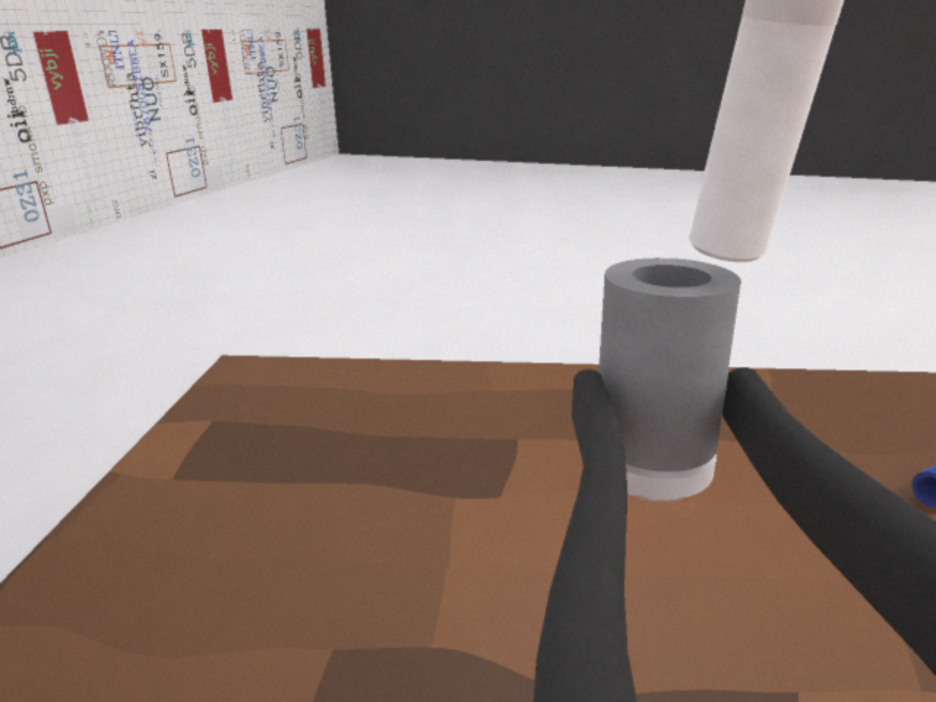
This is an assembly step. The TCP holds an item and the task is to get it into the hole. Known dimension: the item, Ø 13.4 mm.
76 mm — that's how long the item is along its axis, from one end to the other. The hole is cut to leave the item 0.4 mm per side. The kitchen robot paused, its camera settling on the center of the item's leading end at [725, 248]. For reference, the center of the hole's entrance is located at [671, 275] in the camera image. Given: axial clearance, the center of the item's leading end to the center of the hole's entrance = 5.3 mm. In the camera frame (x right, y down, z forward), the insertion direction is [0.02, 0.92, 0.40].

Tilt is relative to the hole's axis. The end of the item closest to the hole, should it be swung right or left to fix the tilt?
It should be swung right.
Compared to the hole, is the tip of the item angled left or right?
Left.
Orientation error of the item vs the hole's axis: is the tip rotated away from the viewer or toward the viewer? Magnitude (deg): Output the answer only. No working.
Away, 6.8 degrees
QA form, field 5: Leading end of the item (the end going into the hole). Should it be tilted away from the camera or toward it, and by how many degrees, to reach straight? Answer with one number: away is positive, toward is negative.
-6.8°
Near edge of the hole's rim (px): [668, 287]
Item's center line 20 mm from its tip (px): [756, 137]
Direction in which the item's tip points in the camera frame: [-0.06, 0.85, 0.53]
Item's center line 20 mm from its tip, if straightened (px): [740, 133]
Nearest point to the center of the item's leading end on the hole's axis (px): [674, 247]
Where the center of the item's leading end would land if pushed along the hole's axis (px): [721, 276]
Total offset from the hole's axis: 9.1 mm
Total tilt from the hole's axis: 9.7 degrees
